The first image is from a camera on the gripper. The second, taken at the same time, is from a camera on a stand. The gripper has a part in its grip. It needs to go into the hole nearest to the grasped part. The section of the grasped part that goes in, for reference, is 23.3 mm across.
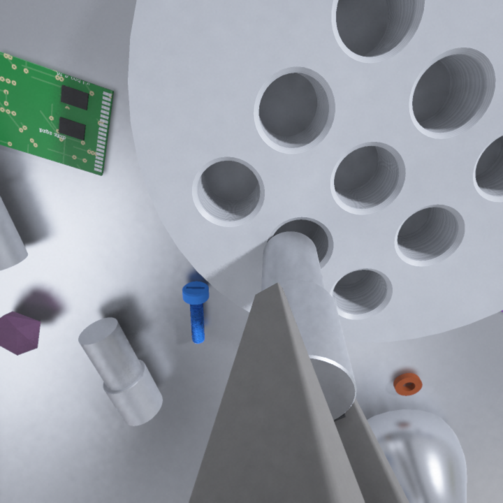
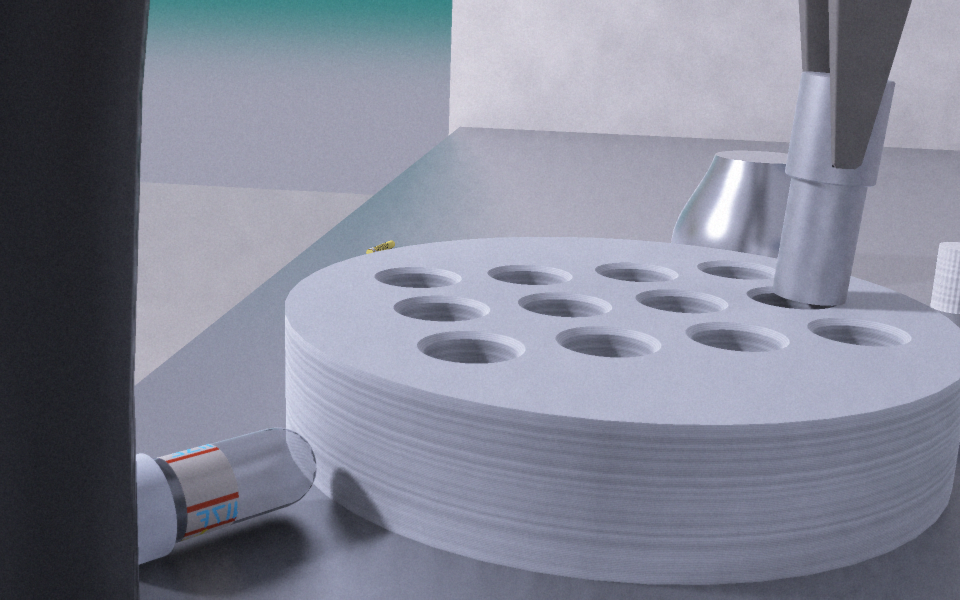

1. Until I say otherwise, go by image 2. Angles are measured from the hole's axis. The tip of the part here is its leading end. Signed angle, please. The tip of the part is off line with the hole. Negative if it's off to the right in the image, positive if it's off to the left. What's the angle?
3.4°
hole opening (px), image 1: (299, 248)
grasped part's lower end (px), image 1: (289, 255)
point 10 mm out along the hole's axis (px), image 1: (302, 259)
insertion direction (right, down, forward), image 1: [0.00, -0.47, 0.88]
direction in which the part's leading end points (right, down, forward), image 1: [0.05, -0.50, 0.86]
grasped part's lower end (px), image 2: (808, 295)
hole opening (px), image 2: (792, 297)
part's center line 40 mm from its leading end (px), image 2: (830, 173)
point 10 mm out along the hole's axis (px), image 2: (795, 267)
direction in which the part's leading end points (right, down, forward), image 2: [-0.10, 0.96, 0.26]
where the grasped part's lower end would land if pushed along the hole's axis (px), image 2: (808, 298)
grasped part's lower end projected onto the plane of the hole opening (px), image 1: (289, 254)

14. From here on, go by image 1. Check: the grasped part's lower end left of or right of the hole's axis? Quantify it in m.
left, 0.005 m

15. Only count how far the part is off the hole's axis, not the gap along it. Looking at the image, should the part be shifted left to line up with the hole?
No
